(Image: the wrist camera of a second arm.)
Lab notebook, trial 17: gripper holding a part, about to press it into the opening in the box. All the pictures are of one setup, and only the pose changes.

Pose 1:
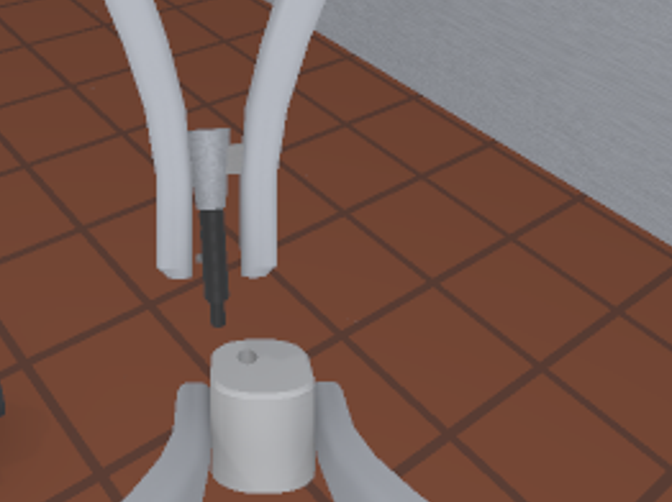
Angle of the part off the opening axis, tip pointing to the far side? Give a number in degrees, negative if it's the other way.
-6

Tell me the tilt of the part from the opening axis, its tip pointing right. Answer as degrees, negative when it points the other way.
+3

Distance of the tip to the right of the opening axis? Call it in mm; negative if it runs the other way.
-5.2

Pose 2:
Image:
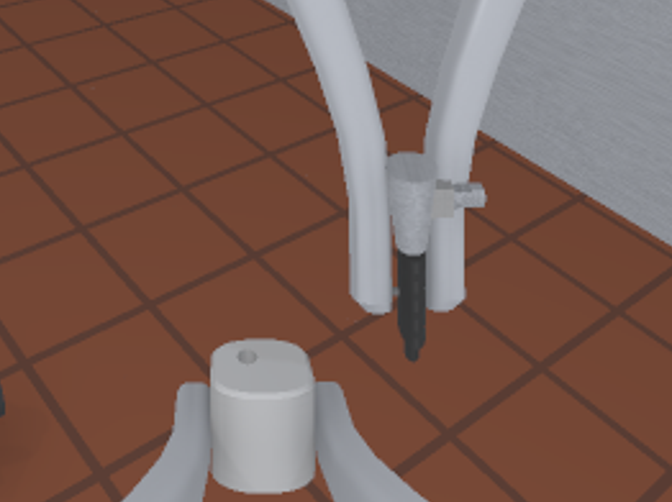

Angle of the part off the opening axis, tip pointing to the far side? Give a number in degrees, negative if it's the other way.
+12

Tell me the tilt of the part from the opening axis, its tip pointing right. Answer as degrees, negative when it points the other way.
+1

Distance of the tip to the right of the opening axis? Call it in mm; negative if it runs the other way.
+29.2

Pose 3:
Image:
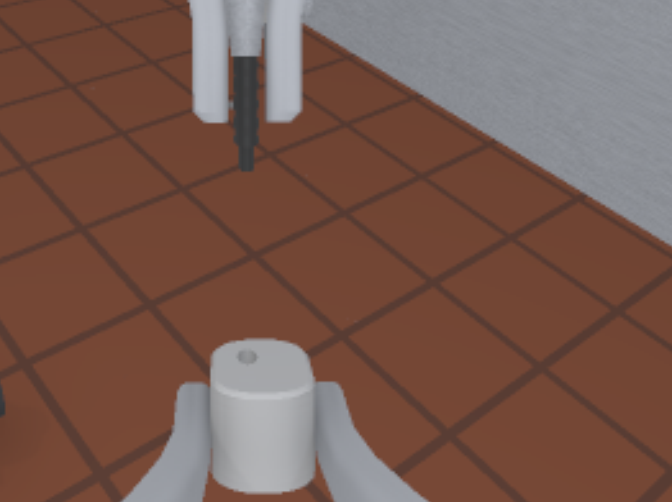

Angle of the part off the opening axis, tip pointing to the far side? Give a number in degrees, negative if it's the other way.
0

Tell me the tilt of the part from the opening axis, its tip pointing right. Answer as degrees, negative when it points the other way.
0

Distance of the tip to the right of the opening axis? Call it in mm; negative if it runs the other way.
0.0

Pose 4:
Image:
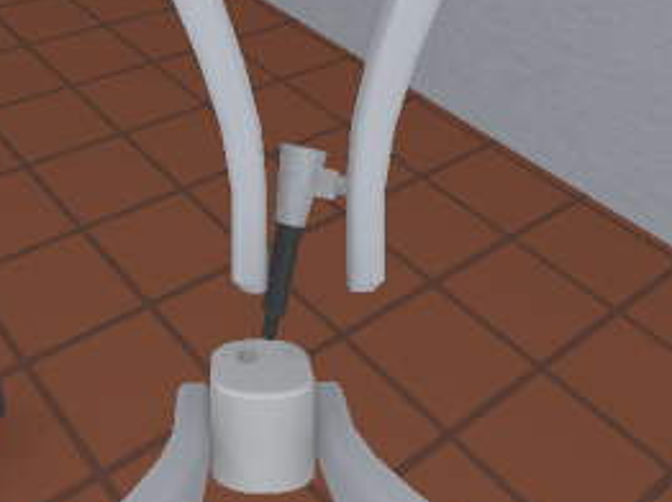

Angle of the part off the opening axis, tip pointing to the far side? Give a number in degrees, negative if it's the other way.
-7

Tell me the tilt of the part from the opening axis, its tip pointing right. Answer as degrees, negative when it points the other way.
-11

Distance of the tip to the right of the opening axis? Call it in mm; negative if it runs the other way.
+3.8

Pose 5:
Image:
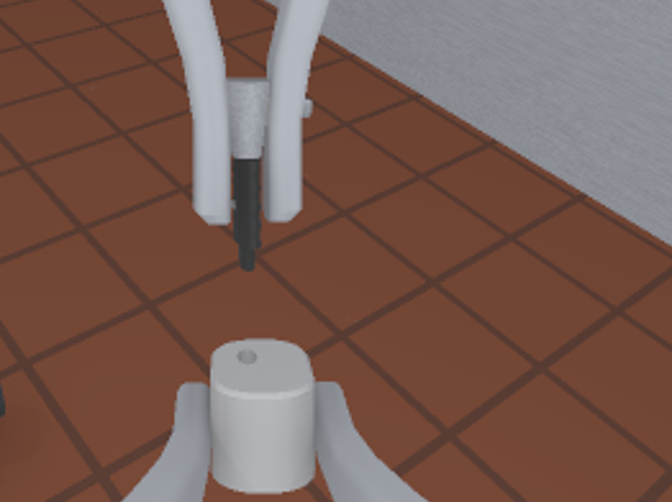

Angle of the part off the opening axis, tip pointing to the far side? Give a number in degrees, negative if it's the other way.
0

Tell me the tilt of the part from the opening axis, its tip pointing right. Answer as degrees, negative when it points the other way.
0

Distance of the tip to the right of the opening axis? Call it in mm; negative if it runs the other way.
0.0

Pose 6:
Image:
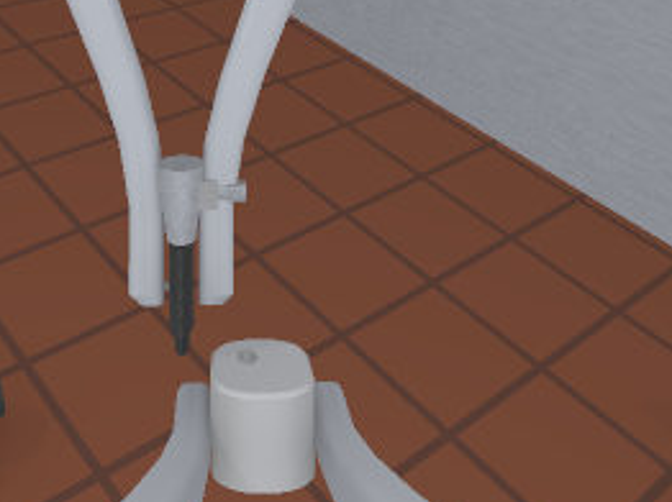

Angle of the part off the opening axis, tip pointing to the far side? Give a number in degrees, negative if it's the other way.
+3

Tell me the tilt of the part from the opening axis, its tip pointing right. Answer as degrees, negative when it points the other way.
0

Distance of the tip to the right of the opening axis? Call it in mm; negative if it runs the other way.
-12.0
